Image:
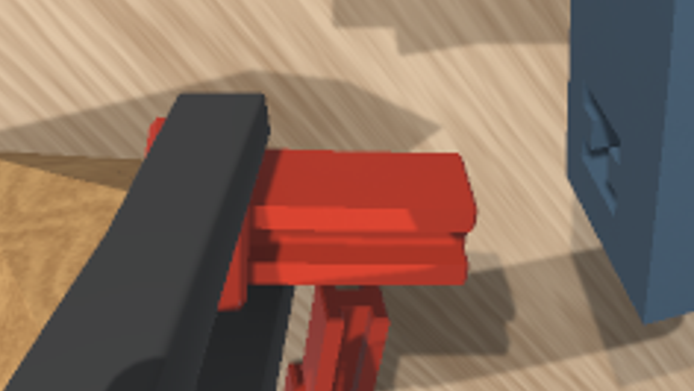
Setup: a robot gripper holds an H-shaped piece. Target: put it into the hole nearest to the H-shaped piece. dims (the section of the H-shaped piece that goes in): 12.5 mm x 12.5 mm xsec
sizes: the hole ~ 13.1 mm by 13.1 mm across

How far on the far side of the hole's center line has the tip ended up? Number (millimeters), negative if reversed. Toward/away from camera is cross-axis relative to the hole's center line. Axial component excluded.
6.4
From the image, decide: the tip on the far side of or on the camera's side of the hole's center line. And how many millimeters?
far side, 6.4 mm
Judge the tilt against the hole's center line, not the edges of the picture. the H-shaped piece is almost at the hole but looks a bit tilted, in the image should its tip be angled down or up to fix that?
its tip should be angled up.
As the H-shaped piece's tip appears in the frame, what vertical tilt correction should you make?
Tip tilted up
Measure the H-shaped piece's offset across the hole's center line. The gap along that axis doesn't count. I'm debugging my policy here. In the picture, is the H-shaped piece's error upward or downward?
Downward
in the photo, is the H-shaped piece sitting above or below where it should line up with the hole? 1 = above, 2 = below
2
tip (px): (465, 218)
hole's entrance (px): (599, 149)
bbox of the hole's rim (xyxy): [581, 83, 619, 214]
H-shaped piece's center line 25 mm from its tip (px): (273, 215)
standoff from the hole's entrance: 18.0 mm
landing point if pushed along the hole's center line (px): (594, 192)
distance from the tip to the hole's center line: 8.5 mm
